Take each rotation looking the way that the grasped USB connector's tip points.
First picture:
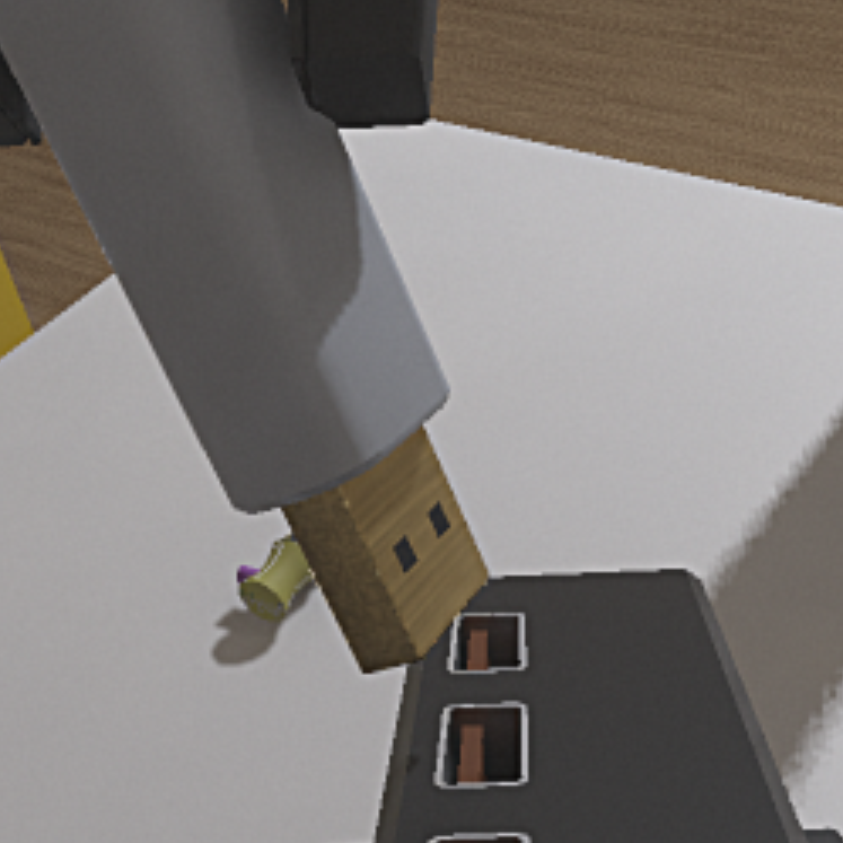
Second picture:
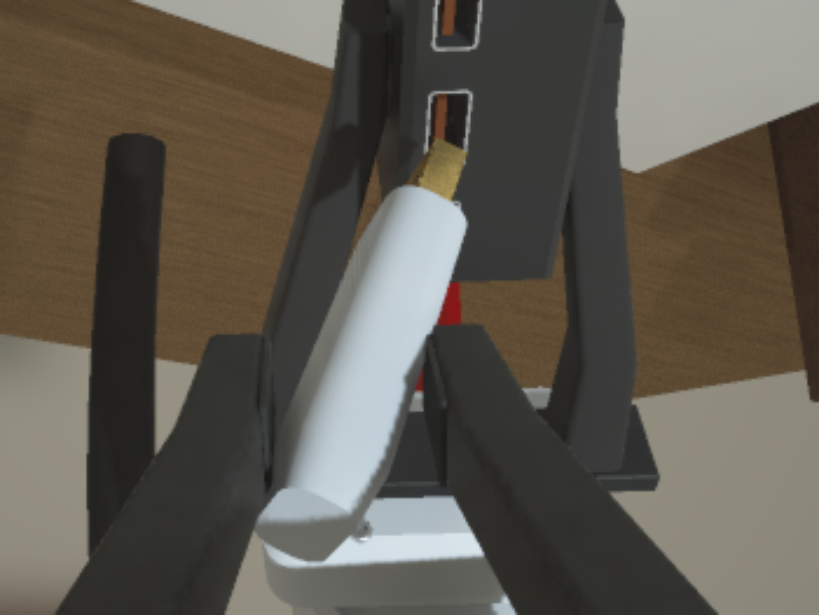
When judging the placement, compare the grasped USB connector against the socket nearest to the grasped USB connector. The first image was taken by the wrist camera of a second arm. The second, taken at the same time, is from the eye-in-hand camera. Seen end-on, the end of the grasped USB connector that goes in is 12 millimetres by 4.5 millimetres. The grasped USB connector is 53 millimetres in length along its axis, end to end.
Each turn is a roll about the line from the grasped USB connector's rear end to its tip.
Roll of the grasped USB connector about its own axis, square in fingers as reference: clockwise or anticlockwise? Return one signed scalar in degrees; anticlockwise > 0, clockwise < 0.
-23
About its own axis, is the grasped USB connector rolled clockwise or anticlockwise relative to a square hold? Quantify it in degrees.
Clockwise, 23 degrees
